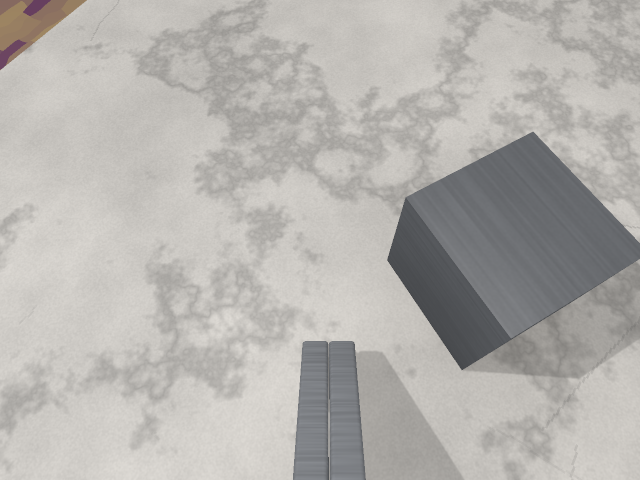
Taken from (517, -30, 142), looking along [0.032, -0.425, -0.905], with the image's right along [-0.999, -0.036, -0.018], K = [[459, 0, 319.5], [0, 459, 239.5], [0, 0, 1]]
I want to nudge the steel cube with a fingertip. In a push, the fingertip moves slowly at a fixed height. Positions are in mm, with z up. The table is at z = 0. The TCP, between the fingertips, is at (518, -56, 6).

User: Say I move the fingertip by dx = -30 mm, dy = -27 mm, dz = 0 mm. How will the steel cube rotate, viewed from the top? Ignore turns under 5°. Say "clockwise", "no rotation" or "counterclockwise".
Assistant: clockwise

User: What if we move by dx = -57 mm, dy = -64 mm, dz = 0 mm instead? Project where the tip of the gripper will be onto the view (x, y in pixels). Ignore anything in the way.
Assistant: (498, 174)
